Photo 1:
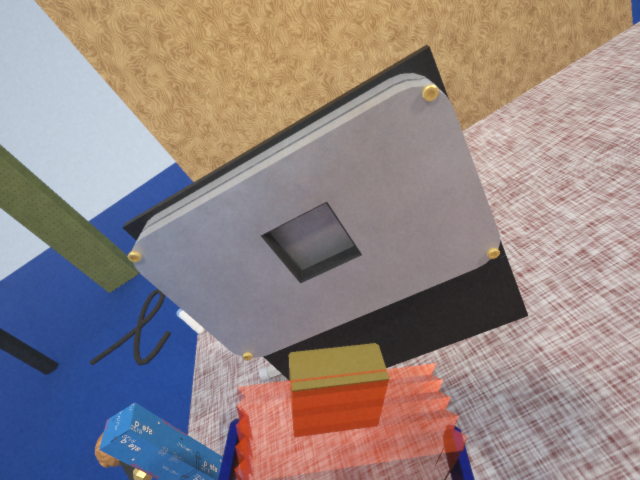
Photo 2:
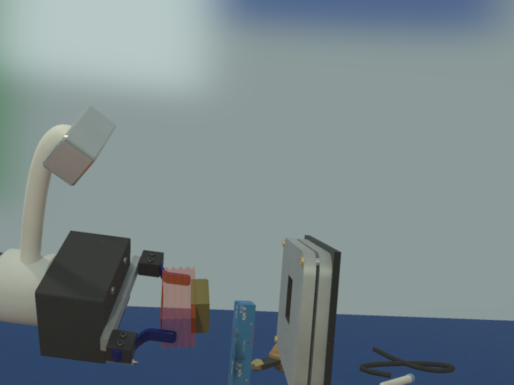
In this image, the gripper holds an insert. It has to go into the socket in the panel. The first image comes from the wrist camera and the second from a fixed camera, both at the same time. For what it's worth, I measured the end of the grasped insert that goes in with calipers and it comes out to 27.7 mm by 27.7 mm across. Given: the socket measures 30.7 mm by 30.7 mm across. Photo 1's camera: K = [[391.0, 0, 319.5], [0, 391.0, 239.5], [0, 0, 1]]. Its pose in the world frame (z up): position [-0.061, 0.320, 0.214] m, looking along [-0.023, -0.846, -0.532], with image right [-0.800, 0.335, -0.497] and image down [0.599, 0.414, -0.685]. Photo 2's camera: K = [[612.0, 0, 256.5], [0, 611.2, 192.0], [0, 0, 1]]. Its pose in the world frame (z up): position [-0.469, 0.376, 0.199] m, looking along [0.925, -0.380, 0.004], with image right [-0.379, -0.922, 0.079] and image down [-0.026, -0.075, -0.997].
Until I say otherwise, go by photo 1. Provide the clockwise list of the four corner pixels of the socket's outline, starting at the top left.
(263, 236), (326, 204), (359, 254), (301, 281)
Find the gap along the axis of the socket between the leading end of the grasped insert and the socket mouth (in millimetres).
58.5 mm
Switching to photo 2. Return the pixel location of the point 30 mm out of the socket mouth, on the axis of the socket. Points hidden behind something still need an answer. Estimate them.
(248, 296)
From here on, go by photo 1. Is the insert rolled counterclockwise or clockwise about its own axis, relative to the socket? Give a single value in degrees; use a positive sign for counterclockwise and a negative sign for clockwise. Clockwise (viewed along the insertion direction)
-31
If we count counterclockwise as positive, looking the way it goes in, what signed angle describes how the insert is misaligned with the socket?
-31°
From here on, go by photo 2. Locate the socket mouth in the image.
(288, 298)
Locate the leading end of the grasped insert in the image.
(208, 305)
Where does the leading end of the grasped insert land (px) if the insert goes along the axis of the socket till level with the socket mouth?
(287, 311)
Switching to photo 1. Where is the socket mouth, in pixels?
(312, 245)
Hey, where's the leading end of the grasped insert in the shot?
(331, 372)
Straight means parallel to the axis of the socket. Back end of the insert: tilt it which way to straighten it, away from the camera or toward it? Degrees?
Toward the camera, 2°
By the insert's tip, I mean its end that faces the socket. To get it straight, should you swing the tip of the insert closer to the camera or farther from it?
farther
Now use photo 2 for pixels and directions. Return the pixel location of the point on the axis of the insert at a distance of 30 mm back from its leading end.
(167, 306)
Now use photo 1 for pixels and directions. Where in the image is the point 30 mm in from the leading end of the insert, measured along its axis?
(350, 470)
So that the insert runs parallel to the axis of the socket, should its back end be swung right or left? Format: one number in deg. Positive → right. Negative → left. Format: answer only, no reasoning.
-6
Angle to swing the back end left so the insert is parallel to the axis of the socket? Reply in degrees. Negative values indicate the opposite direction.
6
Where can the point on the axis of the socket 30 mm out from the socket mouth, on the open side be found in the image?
(314, 294)
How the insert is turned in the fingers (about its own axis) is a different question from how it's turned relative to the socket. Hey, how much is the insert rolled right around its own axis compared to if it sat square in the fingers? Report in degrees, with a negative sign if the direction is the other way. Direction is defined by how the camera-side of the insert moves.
0
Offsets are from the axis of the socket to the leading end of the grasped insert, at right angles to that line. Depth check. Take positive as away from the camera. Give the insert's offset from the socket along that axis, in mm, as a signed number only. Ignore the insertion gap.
+8.0
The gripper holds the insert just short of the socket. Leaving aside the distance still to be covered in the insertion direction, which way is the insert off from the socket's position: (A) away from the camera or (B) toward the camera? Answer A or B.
A
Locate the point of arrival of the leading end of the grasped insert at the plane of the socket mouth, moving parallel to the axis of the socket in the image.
(322, 259)
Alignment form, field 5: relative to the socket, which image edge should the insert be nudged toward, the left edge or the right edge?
Left edge
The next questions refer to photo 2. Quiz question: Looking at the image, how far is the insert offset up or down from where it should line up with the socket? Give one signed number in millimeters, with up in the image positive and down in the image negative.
-8.9 mm
